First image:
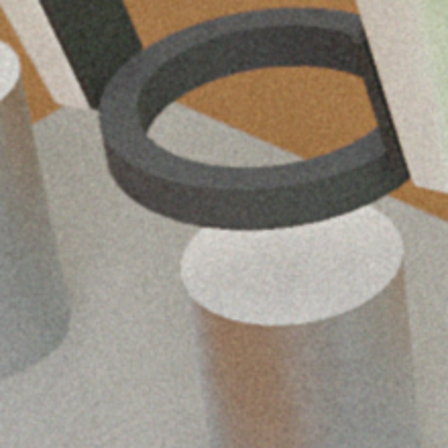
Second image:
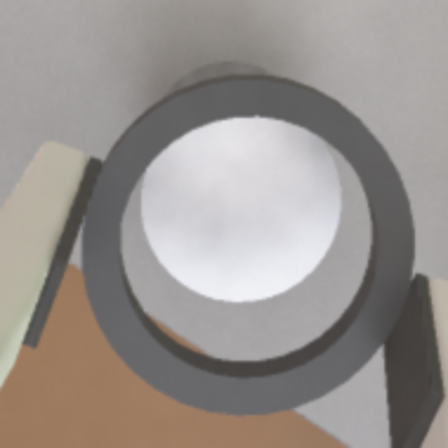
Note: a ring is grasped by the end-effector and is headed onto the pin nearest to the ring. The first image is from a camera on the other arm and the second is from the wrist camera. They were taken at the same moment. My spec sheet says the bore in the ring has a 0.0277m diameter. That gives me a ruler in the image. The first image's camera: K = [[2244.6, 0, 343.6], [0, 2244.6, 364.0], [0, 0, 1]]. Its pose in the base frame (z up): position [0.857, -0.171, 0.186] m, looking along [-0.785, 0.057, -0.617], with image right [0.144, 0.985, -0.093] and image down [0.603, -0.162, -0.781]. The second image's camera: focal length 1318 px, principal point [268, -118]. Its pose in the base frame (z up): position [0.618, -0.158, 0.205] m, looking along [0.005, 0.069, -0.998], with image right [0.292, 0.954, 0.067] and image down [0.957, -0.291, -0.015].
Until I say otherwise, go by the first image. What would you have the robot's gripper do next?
It's lined up and straight, so slide it straight on.
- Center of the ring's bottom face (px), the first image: [273, 135]
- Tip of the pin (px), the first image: [291, 256]
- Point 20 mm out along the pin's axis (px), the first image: [271, 101]
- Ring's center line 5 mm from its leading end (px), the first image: [268, 94]
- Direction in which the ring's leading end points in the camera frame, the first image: [0.09, 0.78, 0.62]
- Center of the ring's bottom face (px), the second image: [246, 235]
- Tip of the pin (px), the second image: [241, 200]
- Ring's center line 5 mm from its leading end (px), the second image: [249, 247]
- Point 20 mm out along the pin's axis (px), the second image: [250, 242]
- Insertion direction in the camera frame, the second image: [-0.07, 0.02, 1.00]
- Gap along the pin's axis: 16.0 mm
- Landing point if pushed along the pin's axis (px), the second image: [240, 202]
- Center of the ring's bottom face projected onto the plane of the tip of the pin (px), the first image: [290, 257]
